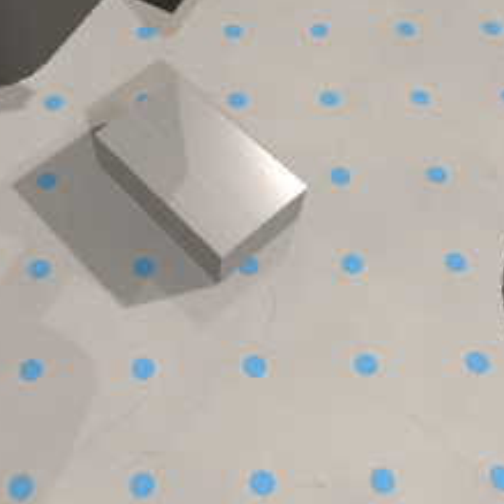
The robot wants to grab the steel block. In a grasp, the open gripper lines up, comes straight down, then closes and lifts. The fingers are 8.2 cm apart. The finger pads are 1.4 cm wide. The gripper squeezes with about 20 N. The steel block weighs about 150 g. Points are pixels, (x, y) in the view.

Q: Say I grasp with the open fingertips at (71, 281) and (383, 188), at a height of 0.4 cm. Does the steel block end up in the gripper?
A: Yes.
